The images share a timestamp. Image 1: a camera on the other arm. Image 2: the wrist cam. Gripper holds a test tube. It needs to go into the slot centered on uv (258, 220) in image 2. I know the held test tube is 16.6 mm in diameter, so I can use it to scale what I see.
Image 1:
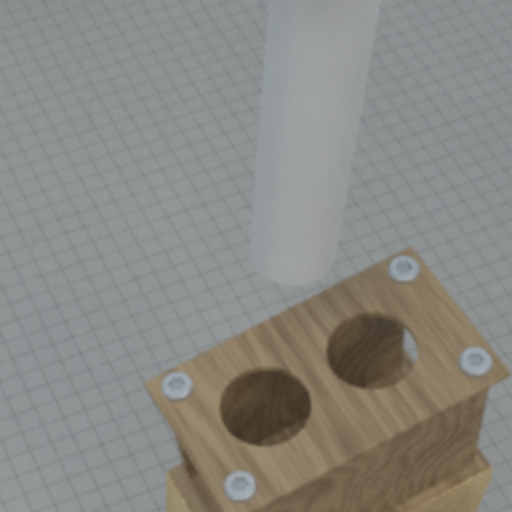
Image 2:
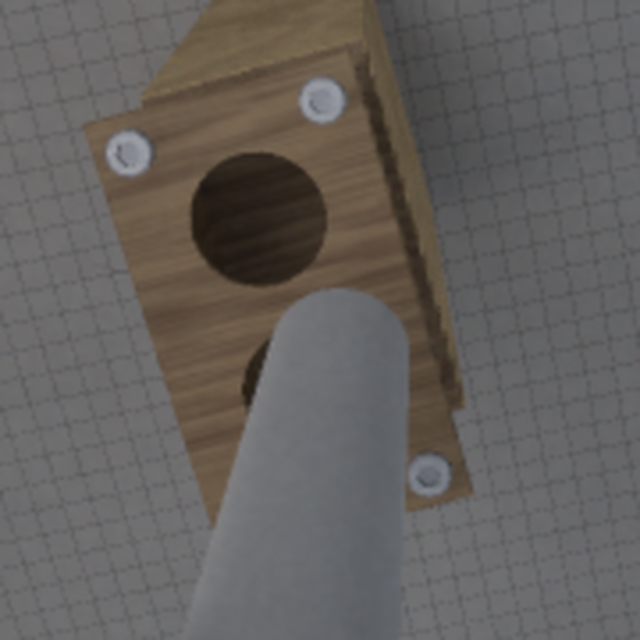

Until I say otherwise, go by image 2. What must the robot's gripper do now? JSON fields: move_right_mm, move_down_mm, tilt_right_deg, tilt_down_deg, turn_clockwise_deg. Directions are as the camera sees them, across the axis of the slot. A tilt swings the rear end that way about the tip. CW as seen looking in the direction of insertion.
{"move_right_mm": -13.1, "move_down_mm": -10.5, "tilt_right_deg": 1, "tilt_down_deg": -7, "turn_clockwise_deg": 0}
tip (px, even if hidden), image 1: [292, 254]
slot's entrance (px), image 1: [265, 405]
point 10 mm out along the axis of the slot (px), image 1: [262, 381]
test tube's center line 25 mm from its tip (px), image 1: [303, 166]
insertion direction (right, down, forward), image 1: [0.10, 0.44, 0.89]
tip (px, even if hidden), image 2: [340, 351]
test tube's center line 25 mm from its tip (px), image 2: [325, 442]
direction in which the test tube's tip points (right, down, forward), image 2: [0.00, -0.30, 0.95]
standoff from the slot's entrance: 31.7 mm
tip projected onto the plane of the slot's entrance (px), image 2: [351, 292]
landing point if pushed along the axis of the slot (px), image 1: [297, 343]
